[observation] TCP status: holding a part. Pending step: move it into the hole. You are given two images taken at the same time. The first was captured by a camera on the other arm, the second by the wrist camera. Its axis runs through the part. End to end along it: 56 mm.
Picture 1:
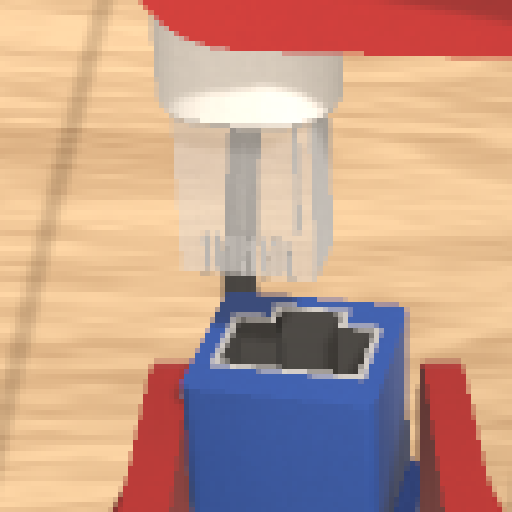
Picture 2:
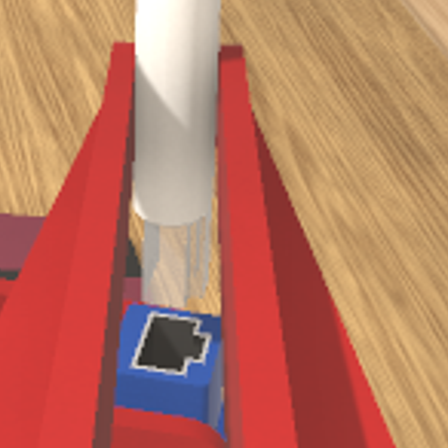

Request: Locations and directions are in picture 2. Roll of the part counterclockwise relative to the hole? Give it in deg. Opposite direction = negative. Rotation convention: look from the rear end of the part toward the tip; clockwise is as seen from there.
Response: 0
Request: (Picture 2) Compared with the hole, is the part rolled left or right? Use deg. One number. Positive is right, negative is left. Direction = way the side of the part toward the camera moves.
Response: 0
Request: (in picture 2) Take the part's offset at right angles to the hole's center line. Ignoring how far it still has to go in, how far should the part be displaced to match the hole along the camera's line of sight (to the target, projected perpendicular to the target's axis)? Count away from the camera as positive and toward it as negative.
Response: -3.0 mm
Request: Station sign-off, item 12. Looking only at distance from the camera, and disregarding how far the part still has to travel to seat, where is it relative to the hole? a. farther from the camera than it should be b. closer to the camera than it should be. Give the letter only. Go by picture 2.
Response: a
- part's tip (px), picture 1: [258, 259]
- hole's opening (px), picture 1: [297, 346]
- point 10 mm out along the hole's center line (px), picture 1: [293, 245]
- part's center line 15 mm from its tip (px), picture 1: [250, 100]
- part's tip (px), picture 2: [171, 284]
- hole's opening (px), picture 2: [167, 342]
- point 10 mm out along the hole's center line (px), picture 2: [168, 288]
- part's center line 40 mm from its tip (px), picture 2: [177, 52]
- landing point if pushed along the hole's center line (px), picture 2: [170, 330]
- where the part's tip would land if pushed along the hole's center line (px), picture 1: [262, 343]
